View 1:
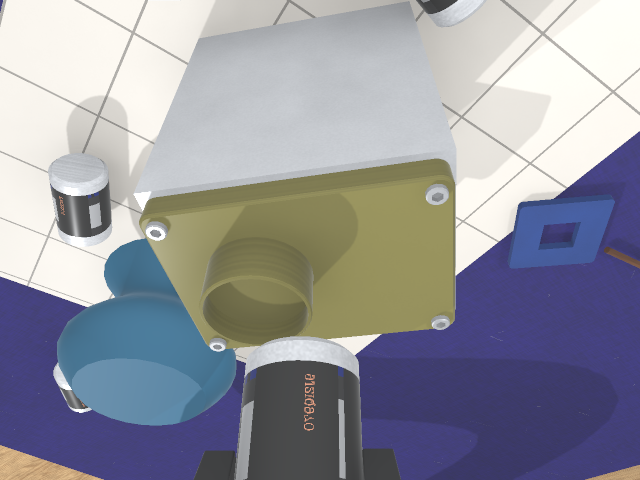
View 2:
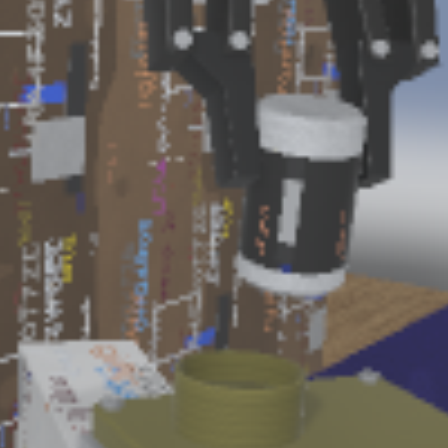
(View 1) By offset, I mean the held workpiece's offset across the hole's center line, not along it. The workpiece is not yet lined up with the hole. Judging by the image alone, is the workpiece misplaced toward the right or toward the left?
Toward the right

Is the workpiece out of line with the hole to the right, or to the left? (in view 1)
right

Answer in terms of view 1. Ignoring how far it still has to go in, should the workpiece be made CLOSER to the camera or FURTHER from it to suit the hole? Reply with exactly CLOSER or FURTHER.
FURTHER

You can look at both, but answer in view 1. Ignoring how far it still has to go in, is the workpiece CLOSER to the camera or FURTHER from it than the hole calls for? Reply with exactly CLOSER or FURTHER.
CLOSER

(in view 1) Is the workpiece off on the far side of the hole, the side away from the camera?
No

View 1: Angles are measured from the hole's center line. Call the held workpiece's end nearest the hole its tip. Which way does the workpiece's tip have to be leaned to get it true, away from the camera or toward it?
Away
